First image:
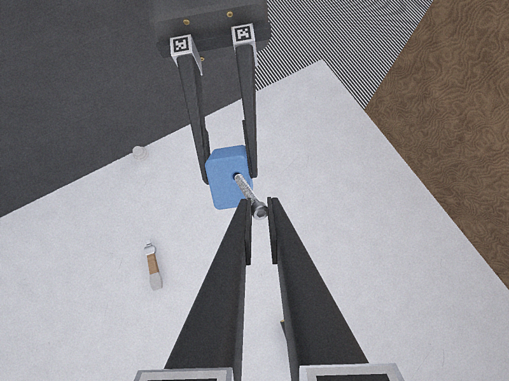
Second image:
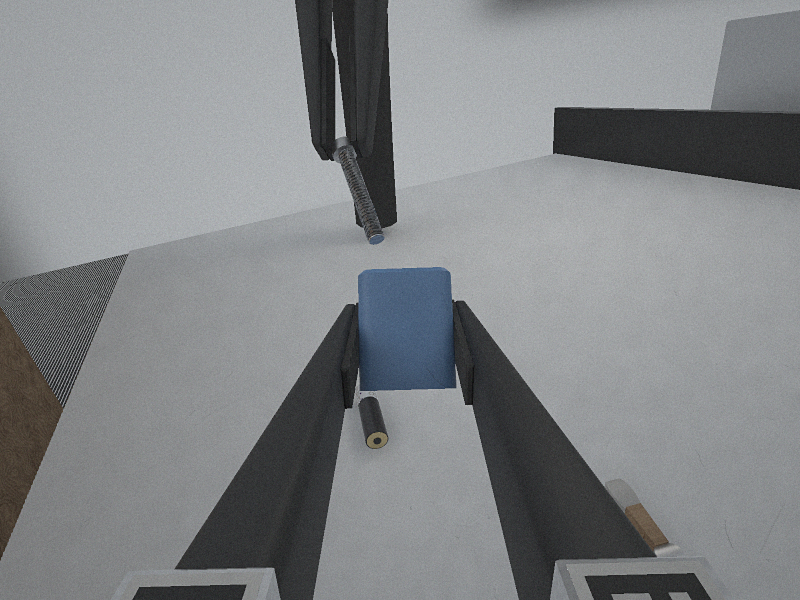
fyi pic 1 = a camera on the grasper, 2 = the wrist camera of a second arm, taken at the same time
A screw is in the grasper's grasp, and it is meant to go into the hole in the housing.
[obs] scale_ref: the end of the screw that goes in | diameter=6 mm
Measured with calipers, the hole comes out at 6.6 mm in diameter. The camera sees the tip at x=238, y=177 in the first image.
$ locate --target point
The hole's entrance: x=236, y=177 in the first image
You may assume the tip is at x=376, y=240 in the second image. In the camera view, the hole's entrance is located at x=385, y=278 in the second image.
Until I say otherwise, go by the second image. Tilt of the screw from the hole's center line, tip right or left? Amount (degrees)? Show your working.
Tip at x=376, y=240
30 mm back along its center line: x=351, y=171
If it were straight, that would be at x=375, y=157
The difference has a component of 24.2 px left
At about 2.83 px/mm, that's 24.2 / 2.83 = 8.6 mm
Its rear end leans asin(8.6 / 30) = 17° that way, so its tip points right
Answer: Right, 17 degrees
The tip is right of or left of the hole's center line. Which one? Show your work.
Tip at x=376, y=240, hole at x=385, y=278
Gap along the axis ≈ 12.6 mm
Pushed straight in, it lands at x=377, y=276
Its miss has a component of 8.1 px left
Scale that way ≈ 3.0 px/mm
Offset = 8.1 / 3.0 = 2.7 mm
Answer: Left
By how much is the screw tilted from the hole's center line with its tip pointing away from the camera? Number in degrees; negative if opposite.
-13
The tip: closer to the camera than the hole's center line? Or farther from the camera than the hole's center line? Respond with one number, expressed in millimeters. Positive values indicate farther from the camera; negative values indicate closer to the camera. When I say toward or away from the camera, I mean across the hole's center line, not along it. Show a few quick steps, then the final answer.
The second image: tip at x=376, y=240, hole at x=385, y=278
The first image: tip at x=238, y=177, hole at x=236, y=177
Let g be the gap along the axis, d the offset away from the second image's camera, and s the offset to the right in the second image
s ≈ -2.7 mm
In the second image it looks 13.0 mm out along the axis: 0.97 g - 0.23 d = 13.0
In the first image it looks 0.1 mm out along the axis: 0.32 g + 0.87 d + 0.37 s = 0.1
Solving: g = 12.6 mm, d = -3.4 mm
Answer: -3.4
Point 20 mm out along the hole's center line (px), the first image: x=235, y=187
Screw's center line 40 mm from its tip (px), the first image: x=259, y=210
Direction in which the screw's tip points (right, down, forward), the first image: [-0.32, -0.48, 0.82]
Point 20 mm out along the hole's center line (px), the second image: x=384, y=222
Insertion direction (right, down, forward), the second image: [0.03, 0.98, -0.19]
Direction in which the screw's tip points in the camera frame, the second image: [0.32, 0.87, -0.37]
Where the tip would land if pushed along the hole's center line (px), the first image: x=239, y=172
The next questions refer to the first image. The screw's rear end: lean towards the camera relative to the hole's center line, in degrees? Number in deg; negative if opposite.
-5
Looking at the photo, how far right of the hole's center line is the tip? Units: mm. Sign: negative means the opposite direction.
+1.2
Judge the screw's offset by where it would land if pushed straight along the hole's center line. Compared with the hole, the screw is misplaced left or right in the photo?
Right
